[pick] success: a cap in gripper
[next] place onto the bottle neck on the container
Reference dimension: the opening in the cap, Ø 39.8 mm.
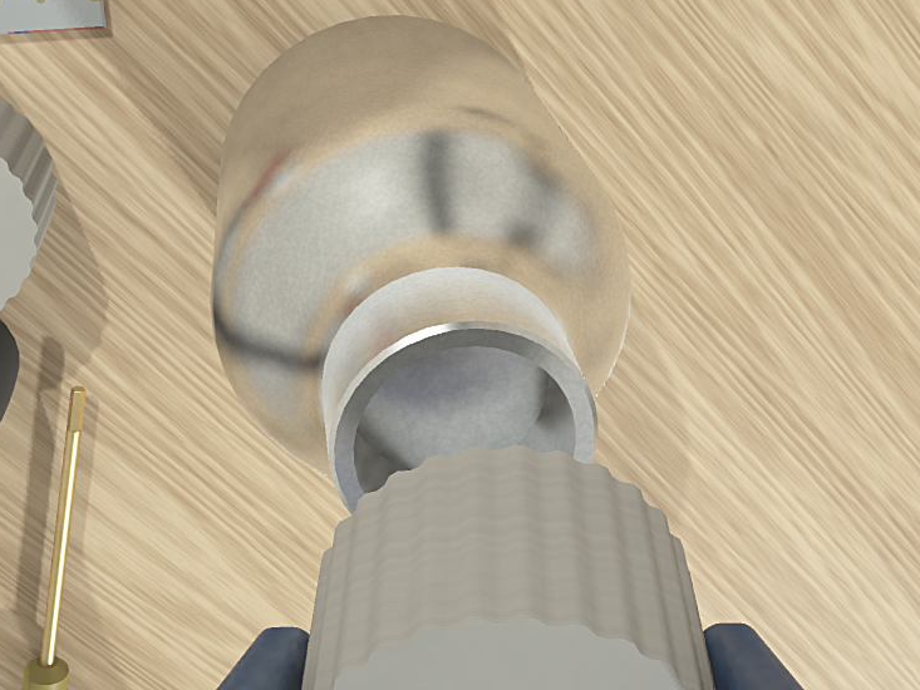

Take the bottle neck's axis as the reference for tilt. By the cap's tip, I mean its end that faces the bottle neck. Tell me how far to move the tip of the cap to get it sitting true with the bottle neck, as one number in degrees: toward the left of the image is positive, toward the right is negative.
10°
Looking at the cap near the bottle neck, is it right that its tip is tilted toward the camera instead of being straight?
Yes
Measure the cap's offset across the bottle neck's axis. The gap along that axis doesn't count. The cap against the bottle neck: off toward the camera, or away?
away
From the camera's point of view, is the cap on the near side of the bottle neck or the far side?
The far side.
